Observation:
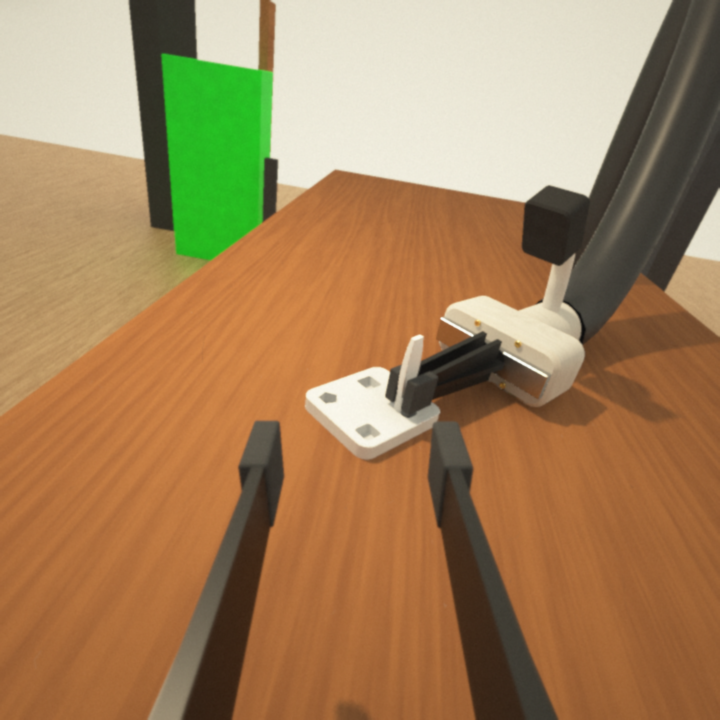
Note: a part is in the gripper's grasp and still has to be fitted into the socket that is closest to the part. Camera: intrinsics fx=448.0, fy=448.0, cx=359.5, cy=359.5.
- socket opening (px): (408, 412)
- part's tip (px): (401, 406)
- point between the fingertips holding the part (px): (399, 391)
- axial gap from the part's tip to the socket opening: 2 mm
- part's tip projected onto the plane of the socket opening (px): (400, 408)

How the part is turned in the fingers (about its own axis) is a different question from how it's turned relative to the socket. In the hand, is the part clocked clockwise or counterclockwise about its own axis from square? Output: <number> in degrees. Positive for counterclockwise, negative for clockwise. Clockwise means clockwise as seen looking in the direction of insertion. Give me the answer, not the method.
4

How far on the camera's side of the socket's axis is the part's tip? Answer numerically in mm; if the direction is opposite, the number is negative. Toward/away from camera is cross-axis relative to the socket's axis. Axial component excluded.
-2

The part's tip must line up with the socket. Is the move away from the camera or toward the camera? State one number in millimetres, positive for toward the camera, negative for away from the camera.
2

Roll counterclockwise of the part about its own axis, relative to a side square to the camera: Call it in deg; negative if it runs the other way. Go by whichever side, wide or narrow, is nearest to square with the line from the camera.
-33

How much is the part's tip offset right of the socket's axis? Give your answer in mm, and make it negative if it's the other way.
-5

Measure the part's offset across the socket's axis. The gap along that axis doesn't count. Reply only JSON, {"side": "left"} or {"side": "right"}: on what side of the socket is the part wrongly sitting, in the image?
{"side": "left"}

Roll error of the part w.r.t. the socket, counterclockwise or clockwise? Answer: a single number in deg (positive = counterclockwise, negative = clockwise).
4
